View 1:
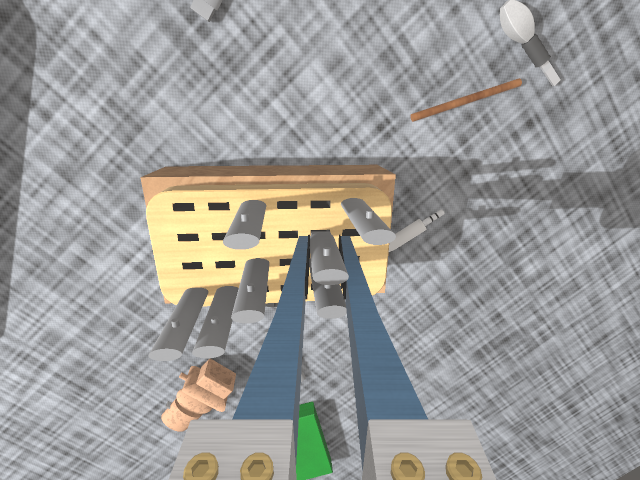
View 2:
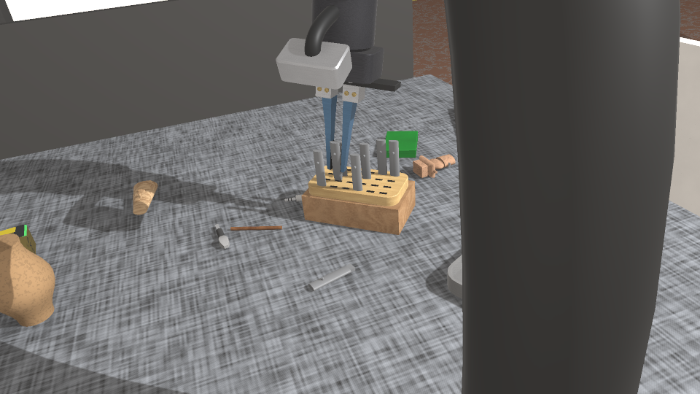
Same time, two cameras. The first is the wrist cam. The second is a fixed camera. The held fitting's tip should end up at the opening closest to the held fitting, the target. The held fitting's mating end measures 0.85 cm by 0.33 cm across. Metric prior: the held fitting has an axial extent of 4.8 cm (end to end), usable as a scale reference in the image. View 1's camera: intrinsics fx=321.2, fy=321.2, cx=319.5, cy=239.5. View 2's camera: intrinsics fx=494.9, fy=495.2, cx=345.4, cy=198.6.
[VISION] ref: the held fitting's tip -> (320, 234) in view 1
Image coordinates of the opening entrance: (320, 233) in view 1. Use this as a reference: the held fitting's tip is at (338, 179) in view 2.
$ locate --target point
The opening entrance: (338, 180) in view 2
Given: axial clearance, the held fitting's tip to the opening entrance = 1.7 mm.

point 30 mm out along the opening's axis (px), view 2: (335, 156)
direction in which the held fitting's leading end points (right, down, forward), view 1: [-0.06, -0.28, 0.96]
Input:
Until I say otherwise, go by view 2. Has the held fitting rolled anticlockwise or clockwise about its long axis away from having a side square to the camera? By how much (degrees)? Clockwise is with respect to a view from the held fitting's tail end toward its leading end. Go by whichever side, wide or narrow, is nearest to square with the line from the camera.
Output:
Unclear from this view: somewhere between 66° clockwise and 4° clockwise. I'd look again from closer, or from another side.
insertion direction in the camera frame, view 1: [-0.10, -0.36, 0.93]
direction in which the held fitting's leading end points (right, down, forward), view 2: [0.08, 0.81, 0.59]
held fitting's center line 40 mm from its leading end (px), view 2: (335, 148)
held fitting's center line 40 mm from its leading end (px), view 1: (328, 268)
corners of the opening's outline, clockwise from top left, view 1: (310, 230), (329, 229), (329, 237), (310, 237)
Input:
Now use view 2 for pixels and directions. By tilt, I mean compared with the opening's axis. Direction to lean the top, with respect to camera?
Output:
Away from the camera.
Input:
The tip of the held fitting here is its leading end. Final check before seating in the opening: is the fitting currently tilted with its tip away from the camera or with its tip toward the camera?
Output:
It is tilted with its tip 5° away from the camera.
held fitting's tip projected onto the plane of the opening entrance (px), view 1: (320, 233)
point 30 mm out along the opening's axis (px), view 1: (328, 261)
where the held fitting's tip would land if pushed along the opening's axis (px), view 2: (338, 180)
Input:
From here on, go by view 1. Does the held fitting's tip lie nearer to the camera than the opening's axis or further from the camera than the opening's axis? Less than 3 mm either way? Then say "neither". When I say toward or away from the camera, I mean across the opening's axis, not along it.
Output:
neither
